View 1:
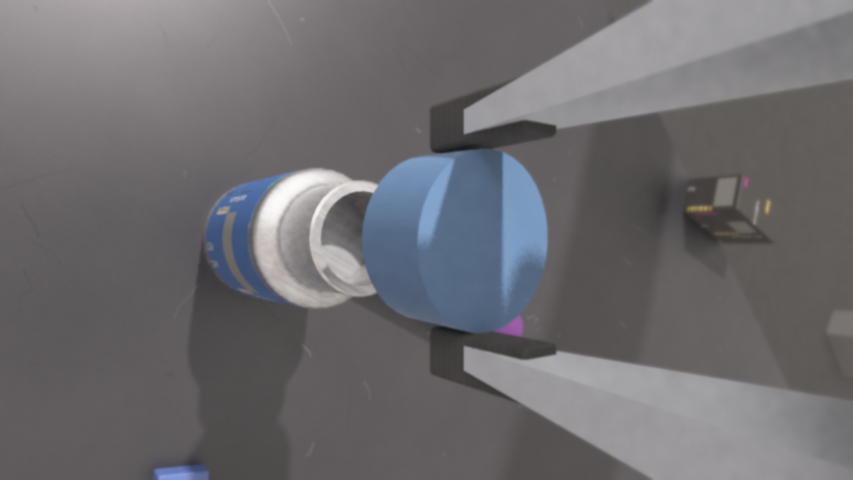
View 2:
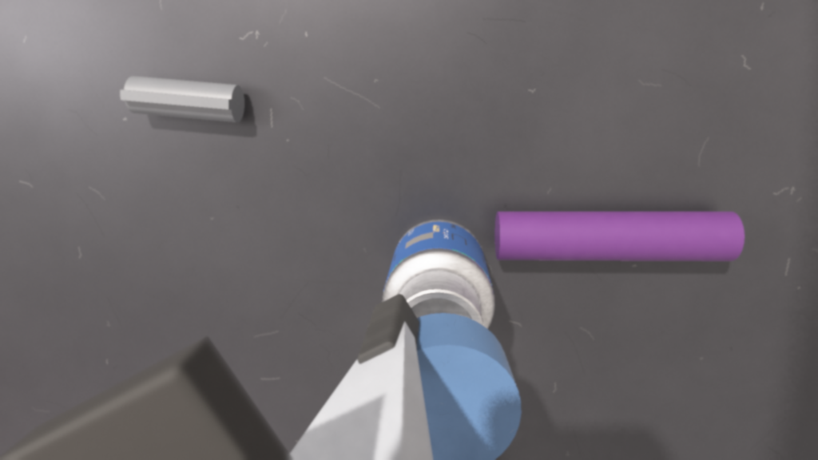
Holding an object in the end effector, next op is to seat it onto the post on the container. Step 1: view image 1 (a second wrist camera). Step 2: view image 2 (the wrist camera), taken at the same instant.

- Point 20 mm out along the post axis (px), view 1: (409, 238)
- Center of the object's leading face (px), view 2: (441, 373)
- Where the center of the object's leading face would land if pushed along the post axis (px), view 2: (441, 331)
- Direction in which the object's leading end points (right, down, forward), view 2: [0.00, -0.26, 0.97]
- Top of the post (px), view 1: (364, 238)
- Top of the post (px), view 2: (437, 333)
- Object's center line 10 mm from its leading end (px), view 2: (444, 394)
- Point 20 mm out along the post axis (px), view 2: (437, 364)
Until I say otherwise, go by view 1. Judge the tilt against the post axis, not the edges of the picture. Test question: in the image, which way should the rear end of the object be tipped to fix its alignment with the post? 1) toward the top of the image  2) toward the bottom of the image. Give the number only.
1
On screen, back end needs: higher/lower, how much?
Higher, 2°
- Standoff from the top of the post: 26 mm
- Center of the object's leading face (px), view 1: (429, 238)
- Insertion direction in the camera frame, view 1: [-0.60, 0.00, 0.80]
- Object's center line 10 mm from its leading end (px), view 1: (461, 239)
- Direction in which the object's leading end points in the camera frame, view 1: [-0.64, -0.04, 0.77]
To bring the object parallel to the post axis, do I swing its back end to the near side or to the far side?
Near side
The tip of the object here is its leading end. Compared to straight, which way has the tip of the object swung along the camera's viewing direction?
Toward the camera
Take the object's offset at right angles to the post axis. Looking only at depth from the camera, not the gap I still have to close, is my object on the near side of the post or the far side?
It's on the far side.
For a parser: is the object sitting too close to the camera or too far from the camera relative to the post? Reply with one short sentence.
It is too far from the camera.
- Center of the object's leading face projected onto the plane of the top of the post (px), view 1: (368, 238)
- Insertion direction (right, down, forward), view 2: [0.06, -0.25, 0.97]
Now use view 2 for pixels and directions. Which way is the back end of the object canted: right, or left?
It's canted right.
